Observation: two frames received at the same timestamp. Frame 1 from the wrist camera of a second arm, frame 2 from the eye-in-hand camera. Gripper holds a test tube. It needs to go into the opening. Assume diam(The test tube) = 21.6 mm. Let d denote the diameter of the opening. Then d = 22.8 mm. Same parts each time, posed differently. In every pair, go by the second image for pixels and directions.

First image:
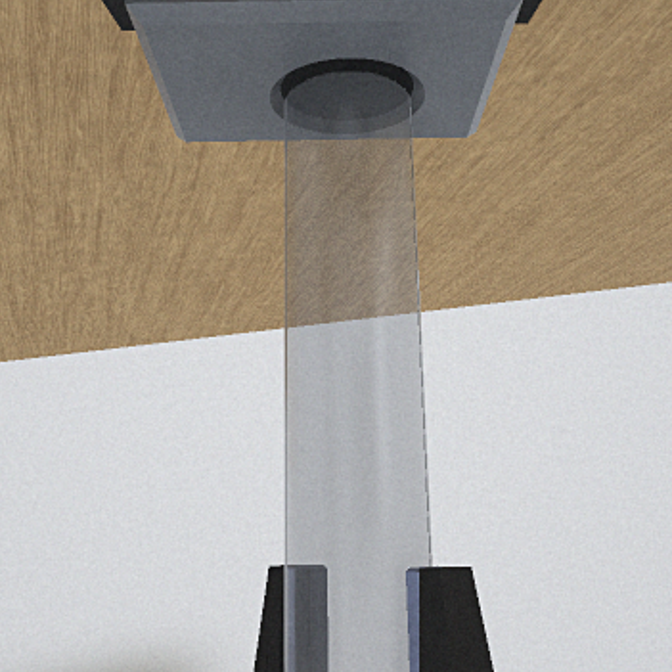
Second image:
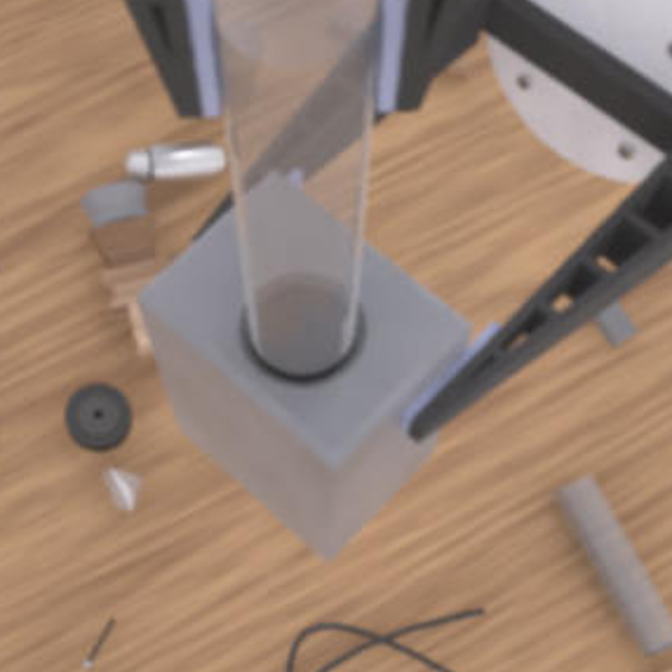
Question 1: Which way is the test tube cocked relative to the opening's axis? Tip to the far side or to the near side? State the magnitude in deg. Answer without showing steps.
0.0 degrees
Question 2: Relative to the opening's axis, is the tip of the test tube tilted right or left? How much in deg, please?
0.0 degrees

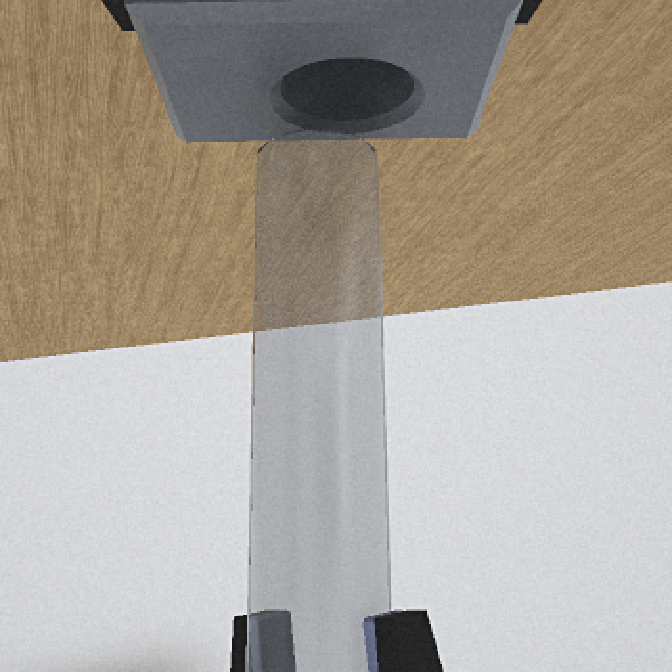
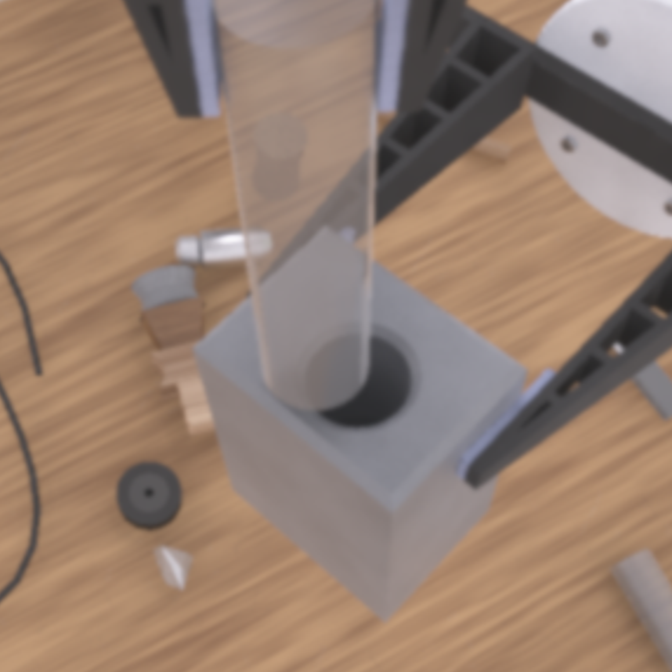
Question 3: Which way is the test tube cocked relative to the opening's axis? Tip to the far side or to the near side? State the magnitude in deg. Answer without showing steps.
near side, 1.4 degrees
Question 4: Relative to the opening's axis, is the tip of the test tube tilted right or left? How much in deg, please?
left, 0.8 degrees

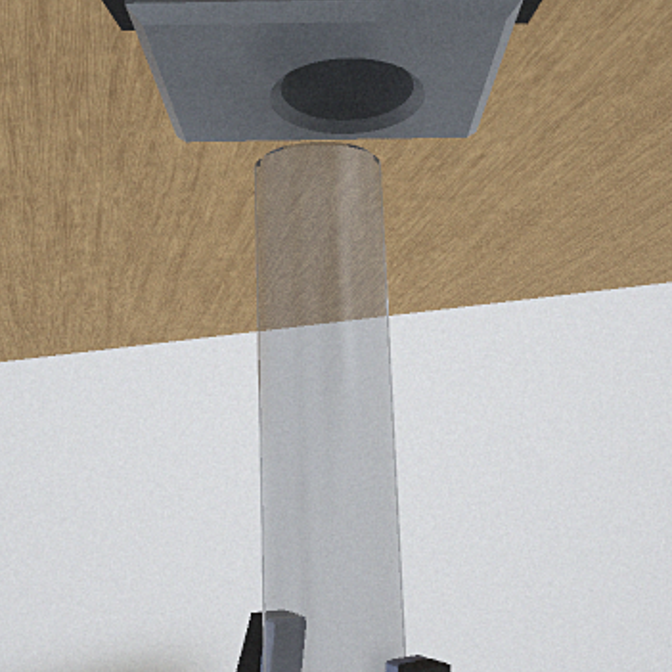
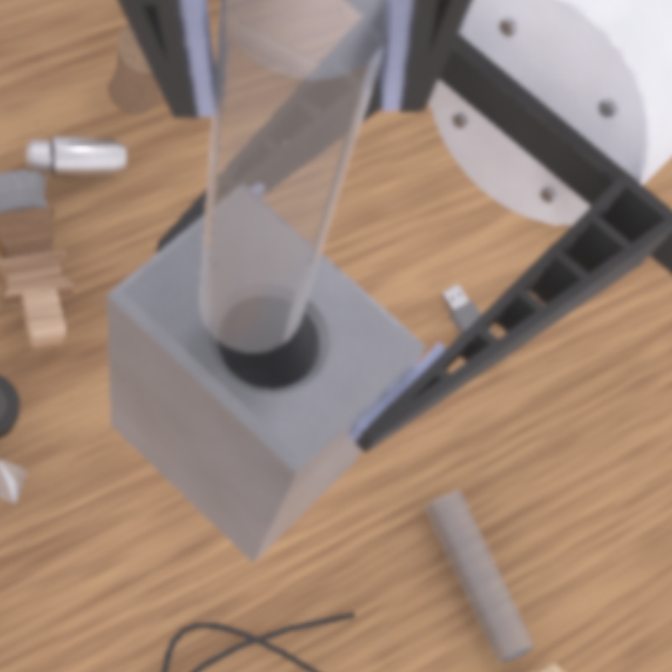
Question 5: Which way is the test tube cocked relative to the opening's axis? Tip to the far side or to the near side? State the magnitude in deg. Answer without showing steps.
far side, 4.3 degrees
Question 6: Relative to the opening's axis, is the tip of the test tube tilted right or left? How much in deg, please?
right, 1.2 degrees

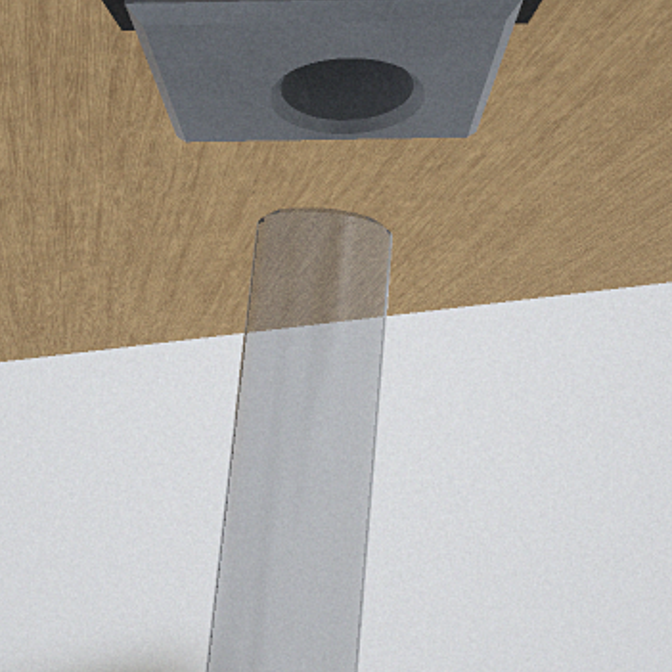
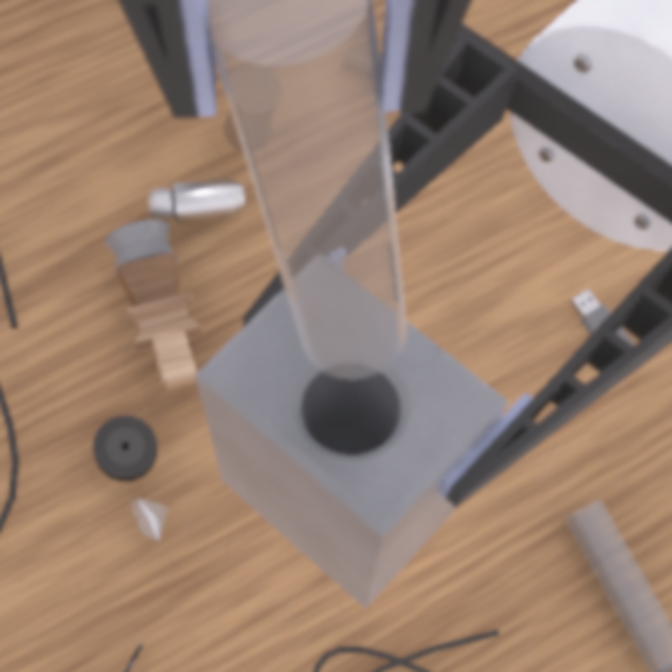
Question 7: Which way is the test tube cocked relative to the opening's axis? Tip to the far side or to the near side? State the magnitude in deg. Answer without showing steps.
near side, 0.4 degrees
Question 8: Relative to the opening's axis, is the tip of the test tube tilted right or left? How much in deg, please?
right, 7.5 degrees
